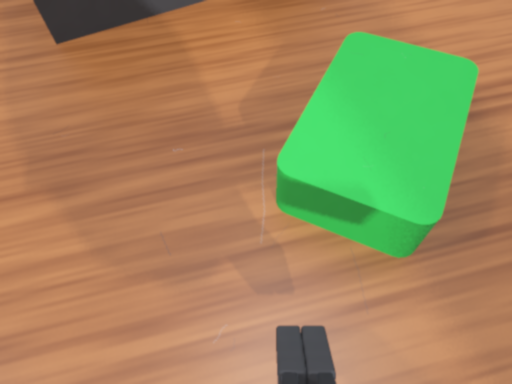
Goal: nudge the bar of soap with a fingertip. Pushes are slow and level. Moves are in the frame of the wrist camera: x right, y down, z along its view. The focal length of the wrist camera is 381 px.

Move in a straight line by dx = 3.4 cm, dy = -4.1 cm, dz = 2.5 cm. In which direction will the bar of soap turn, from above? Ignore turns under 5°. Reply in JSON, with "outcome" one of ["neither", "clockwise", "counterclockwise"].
{"outcome": "counterclockwise"}

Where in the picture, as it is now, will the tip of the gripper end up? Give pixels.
(385, 198)

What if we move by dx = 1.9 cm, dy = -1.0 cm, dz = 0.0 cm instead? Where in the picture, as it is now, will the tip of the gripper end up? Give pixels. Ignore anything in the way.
(365, 302)
